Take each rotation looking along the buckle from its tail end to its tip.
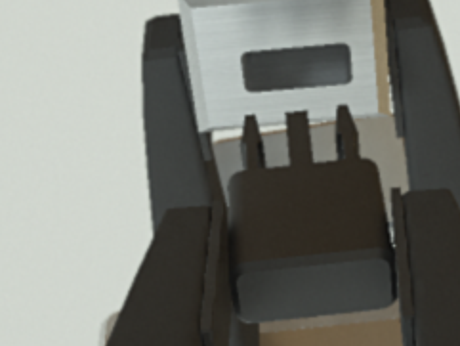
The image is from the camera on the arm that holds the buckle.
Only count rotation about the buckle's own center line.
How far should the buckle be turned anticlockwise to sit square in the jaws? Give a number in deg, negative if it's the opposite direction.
0.0

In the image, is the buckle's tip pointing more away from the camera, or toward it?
Away
